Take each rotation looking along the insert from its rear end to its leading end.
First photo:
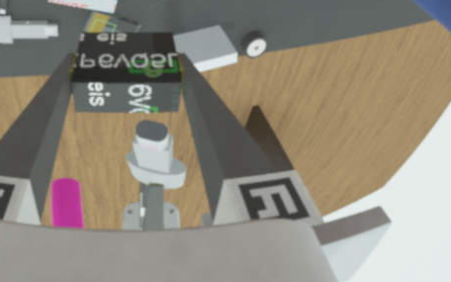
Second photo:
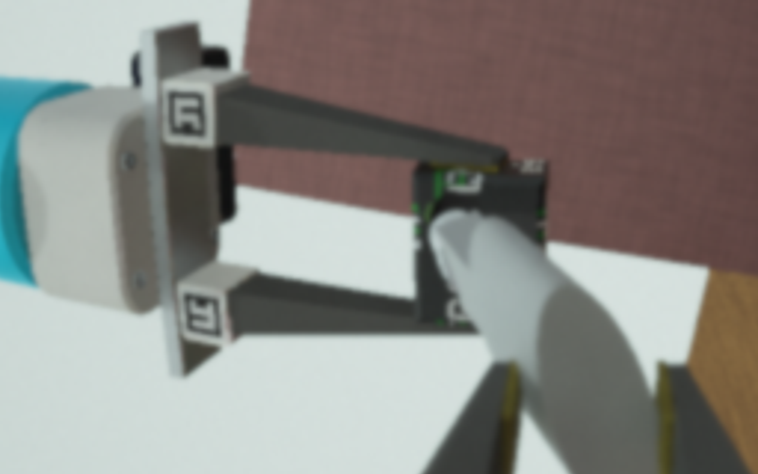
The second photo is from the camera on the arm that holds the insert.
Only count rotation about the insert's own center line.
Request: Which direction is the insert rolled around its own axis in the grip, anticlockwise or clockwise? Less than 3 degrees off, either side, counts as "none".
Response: Anticlockwise
